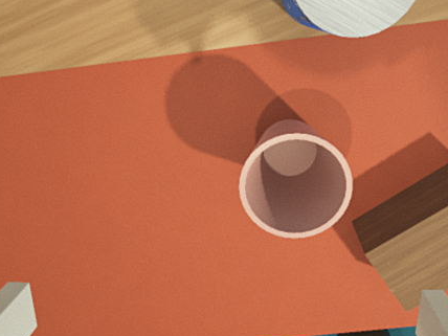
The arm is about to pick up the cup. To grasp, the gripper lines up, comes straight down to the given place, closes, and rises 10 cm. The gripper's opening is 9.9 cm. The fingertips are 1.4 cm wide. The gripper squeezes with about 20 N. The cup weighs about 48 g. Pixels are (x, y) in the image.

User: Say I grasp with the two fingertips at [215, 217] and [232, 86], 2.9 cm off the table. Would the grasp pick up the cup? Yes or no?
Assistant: No
